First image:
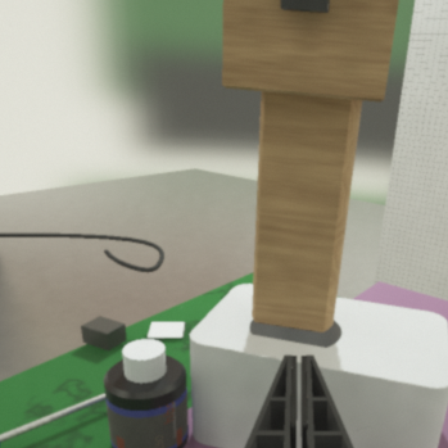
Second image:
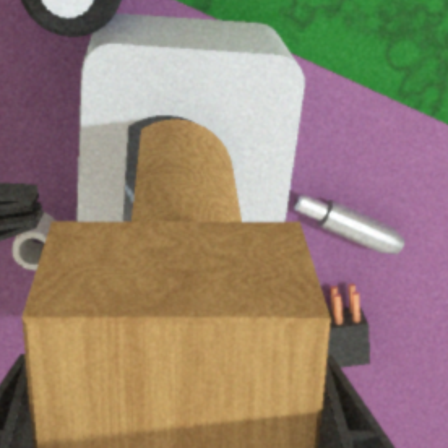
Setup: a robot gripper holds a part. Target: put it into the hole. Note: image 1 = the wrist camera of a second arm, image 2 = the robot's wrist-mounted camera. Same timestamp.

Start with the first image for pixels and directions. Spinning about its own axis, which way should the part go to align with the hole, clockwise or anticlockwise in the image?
It should go clockwise.

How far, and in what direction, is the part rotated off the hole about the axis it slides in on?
4 degrees counterclockwise

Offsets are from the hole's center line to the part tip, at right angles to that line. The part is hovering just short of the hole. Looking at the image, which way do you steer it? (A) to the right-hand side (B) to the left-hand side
A

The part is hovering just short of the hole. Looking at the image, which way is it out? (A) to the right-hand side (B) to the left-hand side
B

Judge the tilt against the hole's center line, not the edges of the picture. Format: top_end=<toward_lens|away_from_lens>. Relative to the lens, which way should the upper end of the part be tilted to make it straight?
top_end=away_from_lens

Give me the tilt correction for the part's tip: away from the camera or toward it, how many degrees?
Toward the camera, 2°

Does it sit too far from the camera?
Yes.
